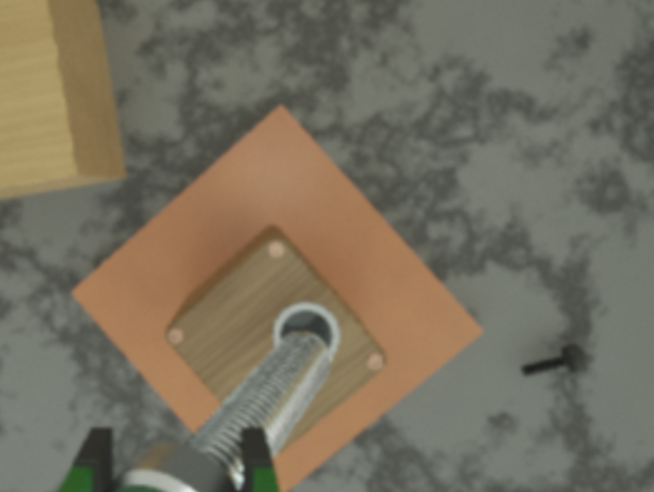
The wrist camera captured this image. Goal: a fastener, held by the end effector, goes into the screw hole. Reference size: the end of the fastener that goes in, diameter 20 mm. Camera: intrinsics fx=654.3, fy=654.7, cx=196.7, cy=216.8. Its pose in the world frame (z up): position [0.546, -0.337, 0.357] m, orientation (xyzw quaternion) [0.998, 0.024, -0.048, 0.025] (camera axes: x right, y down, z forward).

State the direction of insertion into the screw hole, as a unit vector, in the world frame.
[0.00, 0.00, -1.00]
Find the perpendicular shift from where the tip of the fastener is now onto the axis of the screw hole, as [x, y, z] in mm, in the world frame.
[2.8, 0.2, 0.0]
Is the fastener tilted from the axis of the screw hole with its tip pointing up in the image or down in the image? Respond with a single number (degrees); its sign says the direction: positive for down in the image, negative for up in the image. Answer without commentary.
-7
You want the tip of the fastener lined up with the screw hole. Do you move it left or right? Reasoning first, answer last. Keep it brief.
Tip at [304, 356], screw hole at [306, 335]
Gap along the axis ≈ 33.2 mm
Pushed straight in, it lands at [299, 335]
Its miss has a component of 6.9 px left
Scale that way ≈ 2.49 px/mm
Offset = 6.9 / 2.49 = 2.8 mm
So: Right
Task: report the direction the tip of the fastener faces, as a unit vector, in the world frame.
[0.34, 0.14, -0.93]
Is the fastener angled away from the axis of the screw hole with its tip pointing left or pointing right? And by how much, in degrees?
20° right
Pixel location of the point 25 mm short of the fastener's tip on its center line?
[282, 384]
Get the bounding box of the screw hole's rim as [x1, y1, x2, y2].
[279, 309, 332, 361]
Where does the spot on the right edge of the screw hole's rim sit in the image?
[332, 336]
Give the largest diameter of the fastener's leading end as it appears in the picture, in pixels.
52
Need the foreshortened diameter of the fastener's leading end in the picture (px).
45
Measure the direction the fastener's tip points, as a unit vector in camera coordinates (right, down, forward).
[0.43, -0.17, 0.89]
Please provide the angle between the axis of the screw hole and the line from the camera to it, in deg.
13
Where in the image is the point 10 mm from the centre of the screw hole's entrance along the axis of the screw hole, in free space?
[308, 341]
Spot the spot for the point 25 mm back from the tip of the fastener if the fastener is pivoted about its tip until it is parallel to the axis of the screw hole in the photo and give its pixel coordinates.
[310, 377]
